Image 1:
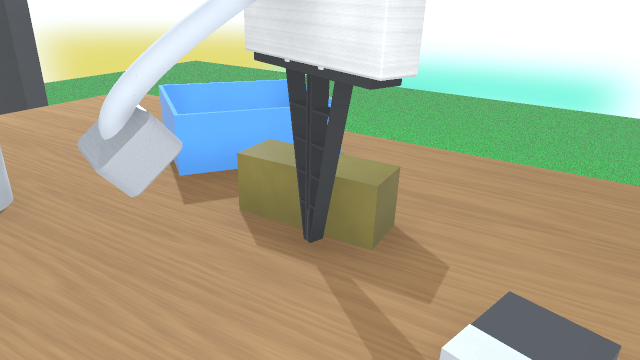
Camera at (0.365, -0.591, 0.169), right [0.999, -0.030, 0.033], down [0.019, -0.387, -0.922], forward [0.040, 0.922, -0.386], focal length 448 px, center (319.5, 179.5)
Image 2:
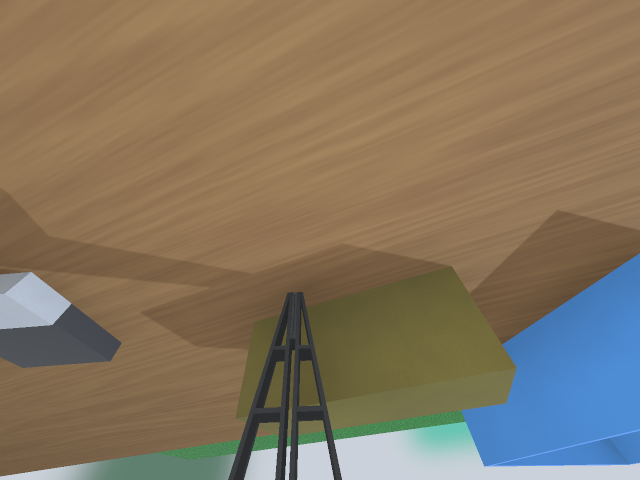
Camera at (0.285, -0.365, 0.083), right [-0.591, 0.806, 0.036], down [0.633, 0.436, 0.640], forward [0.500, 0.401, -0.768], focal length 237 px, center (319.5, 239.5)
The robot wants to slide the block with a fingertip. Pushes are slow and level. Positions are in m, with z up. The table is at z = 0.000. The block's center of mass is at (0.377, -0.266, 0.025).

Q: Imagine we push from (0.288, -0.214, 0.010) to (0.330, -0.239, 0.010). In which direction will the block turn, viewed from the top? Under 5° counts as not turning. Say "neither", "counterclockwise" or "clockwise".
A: neither
